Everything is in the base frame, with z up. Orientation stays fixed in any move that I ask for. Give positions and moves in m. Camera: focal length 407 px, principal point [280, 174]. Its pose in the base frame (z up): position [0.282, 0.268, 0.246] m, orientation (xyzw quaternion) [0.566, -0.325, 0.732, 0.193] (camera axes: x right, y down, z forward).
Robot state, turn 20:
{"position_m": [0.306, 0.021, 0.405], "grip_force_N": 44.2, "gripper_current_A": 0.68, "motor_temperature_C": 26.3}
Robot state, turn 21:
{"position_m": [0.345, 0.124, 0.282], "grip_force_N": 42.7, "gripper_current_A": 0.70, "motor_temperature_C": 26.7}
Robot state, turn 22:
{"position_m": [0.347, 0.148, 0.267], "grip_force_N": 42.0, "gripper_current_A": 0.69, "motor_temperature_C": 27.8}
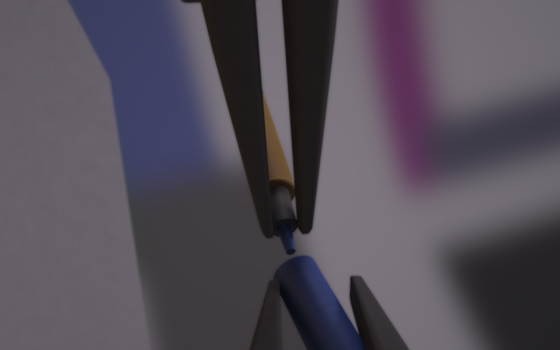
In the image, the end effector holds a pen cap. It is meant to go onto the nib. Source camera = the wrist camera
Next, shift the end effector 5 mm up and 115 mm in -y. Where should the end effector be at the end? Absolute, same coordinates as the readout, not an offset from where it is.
[0.347, 0.033, 0.272]

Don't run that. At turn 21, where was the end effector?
[0.345, 0.124, 0.282]

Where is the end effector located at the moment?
[0.347, 0.148, 0.267]
